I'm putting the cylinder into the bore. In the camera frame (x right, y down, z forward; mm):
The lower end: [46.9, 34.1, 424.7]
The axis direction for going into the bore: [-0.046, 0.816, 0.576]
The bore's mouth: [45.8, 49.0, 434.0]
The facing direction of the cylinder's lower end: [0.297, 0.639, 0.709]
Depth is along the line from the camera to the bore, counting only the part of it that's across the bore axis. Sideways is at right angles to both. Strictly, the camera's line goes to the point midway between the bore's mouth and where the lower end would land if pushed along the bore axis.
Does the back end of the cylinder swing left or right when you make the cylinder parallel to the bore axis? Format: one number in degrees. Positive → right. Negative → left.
17
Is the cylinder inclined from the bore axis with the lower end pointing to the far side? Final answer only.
Yes
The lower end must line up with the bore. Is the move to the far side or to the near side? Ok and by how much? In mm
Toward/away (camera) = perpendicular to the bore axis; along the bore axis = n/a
Near side, 1 mm
